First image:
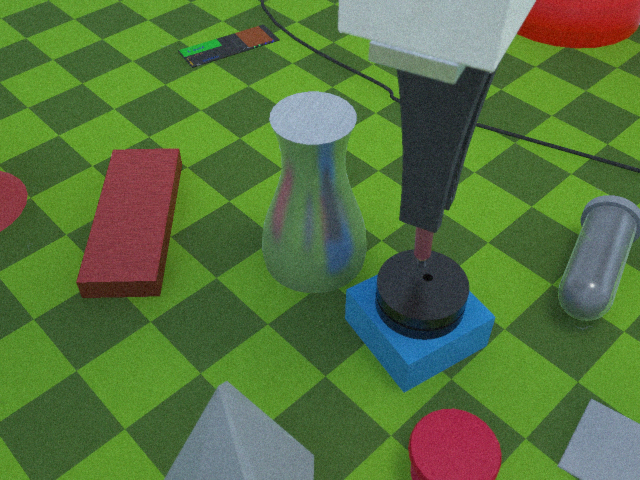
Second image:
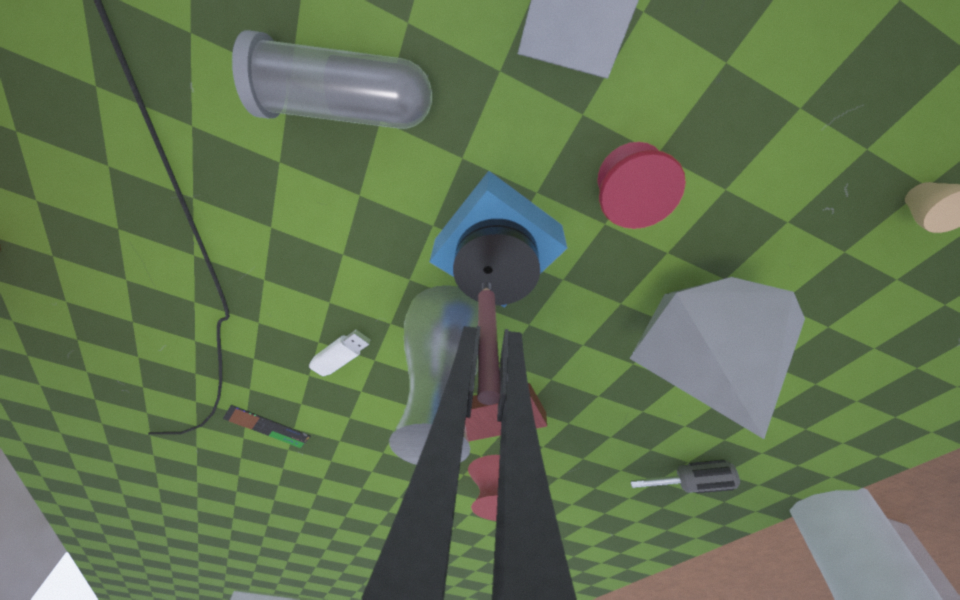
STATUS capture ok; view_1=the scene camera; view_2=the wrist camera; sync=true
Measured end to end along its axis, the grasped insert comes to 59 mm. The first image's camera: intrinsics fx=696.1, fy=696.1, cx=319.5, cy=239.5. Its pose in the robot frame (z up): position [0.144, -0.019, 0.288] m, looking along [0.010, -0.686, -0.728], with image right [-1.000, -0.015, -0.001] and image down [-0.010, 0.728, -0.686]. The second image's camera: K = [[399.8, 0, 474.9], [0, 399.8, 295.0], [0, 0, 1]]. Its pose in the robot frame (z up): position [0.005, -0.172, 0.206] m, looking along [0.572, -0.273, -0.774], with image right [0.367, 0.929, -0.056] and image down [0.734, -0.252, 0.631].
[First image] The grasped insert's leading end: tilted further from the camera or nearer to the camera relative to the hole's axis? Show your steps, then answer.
Leading end at (421, 265)
20 mm back along its center line: (424, 233)
If it were straight, that would be at (426, 232)
The difference has a component of 1.8 px nearer to the camera
At about 1.77 px/mm, that's 1.8 / 1.77 = 1.0 mm
Its back end leans asin(1.0 / 20) = 3° that way, so its leading end points further from the camera
Answer: further
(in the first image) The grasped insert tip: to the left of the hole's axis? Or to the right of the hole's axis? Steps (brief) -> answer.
Leading end at (421, 265), hole at (427, 277)
Gap along the axis ≈ 5.9 mm
Pushed straight in, it lands at (419, 274)
Its miss has a component of 8.6 px to the left
Scale that way ≈ 2.36 px/mm
Offset = 8.6 / 2.36 = 3.6 mm
Answer: left
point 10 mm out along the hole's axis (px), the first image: (430, 262)
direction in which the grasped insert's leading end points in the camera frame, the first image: [0.04, 0.65, 0.75]
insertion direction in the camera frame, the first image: [0.00, 0.69, 0.73]
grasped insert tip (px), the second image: (486, 284)
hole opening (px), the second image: (488, 270)
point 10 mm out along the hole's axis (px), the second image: (487, 283)
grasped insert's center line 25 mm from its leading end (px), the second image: (487, 324)
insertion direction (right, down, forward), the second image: [0.06, -0.63, 0.77]
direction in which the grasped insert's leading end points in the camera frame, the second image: [0.00, -0.65, 0.76]
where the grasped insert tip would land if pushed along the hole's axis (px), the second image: (486, 276)
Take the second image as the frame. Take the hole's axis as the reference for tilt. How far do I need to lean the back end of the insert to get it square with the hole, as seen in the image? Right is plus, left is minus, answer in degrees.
-3°
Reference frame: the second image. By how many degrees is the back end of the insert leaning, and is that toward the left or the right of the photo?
3°, toward the right.
